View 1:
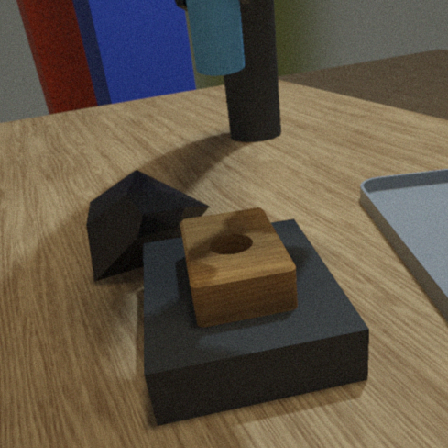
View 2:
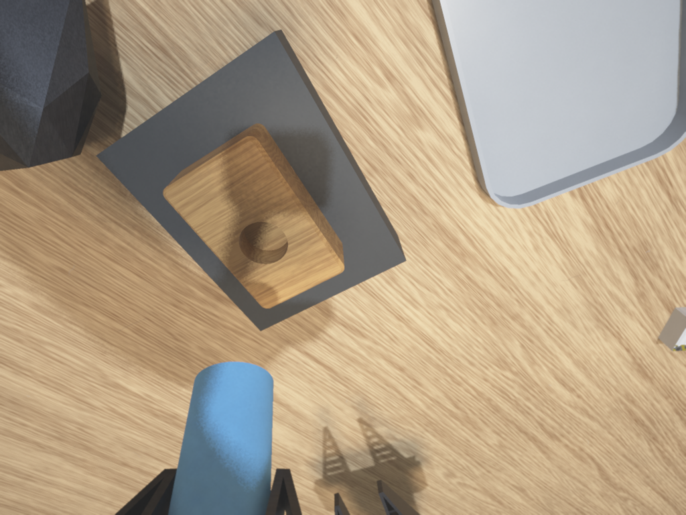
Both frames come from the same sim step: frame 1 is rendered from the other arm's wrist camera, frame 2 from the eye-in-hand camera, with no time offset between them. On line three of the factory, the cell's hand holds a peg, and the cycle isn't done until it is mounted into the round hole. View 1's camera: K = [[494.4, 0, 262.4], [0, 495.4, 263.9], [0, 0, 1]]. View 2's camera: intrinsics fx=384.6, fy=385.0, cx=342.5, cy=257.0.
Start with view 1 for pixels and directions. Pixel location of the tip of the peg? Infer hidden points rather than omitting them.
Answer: [220, 66]
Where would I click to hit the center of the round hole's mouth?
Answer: [231, 244]
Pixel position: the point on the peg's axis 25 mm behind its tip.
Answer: [213, 7]
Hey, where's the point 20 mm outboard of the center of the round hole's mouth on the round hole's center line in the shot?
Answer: [226, 210]
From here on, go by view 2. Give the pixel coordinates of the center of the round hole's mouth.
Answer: [263, 243]
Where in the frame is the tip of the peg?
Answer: [234, 383]
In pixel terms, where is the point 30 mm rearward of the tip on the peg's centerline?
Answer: [222, 499]
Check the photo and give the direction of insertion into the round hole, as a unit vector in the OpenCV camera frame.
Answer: [-0.04, -0.53, 0.85]
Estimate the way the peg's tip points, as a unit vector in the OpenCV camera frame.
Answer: [-0.11, -0.66, 0.74]
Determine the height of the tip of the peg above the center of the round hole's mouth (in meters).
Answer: 0.0903 m
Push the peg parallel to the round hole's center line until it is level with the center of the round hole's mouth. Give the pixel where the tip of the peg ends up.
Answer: [271, 235]
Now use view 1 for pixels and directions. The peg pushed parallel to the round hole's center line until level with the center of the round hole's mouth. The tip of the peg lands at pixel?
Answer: [240, 241]
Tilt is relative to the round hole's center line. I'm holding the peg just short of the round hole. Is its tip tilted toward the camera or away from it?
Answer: Away from the camera.
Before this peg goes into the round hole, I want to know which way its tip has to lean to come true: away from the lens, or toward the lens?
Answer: Toward the lens
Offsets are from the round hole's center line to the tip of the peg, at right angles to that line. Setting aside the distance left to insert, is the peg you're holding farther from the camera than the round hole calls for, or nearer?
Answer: Farther
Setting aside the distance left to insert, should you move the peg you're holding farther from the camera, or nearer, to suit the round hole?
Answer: Nearer
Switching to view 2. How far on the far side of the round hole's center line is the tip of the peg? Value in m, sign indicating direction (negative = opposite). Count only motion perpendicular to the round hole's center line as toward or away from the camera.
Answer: -0.0054
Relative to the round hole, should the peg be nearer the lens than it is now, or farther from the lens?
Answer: Farther
